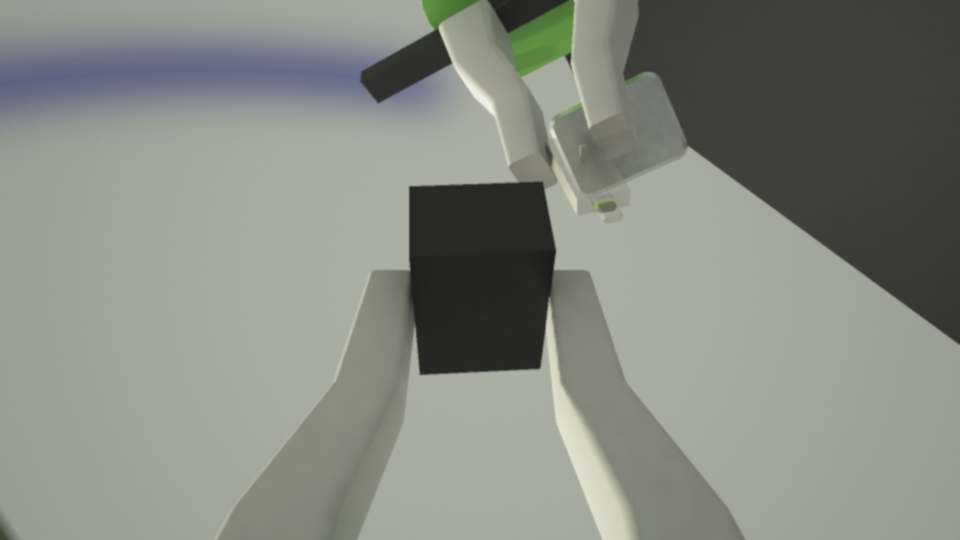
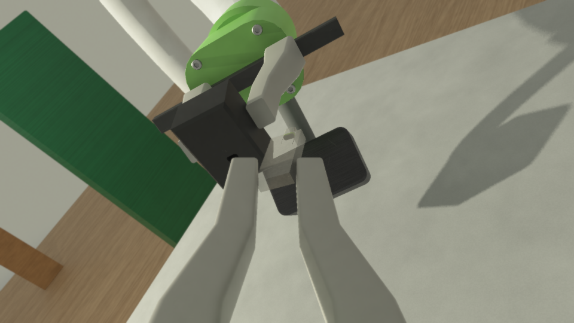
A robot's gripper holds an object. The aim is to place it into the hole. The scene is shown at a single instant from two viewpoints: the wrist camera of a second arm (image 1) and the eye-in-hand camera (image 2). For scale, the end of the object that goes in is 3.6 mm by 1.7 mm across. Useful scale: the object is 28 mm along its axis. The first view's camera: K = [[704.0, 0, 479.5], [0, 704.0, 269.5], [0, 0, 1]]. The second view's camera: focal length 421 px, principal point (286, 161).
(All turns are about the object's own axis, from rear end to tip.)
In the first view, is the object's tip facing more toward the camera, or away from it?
toward
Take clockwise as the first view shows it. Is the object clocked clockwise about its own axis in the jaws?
yes
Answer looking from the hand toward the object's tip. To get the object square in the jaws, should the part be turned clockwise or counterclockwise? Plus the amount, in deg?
clockwise, 25°
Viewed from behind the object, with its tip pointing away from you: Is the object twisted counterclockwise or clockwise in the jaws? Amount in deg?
counterclockwise, 25°
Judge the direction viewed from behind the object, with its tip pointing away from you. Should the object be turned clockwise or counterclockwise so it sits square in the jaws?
clockwise
